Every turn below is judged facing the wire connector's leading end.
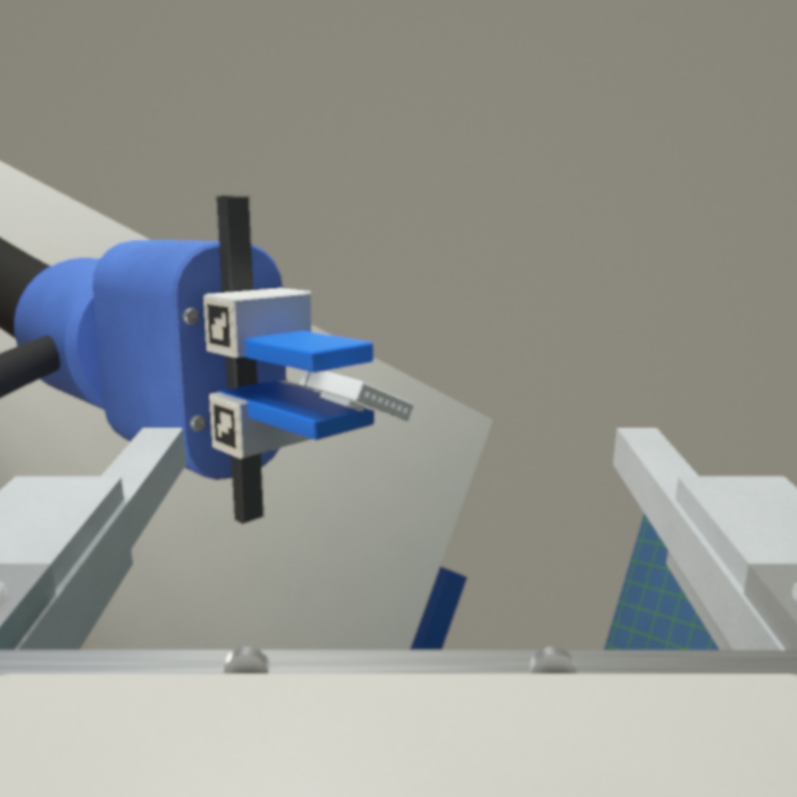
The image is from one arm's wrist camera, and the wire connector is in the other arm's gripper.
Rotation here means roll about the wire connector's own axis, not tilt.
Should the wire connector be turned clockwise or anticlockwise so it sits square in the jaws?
anticlockwise

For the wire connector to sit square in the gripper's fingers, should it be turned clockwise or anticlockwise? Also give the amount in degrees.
anticlockwise, 26.4°

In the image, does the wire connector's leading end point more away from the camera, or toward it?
toward
